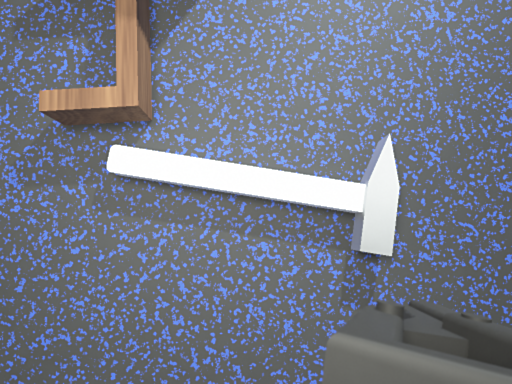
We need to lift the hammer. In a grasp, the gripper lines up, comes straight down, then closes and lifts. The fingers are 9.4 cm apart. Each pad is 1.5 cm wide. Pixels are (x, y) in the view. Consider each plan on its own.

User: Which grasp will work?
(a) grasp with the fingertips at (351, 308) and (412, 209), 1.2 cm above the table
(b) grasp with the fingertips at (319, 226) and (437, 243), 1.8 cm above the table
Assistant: (b)

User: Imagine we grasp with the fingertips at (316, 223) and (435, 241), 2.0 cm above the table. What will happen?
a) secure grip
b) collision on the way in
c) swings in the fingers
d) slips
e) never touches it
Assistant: a
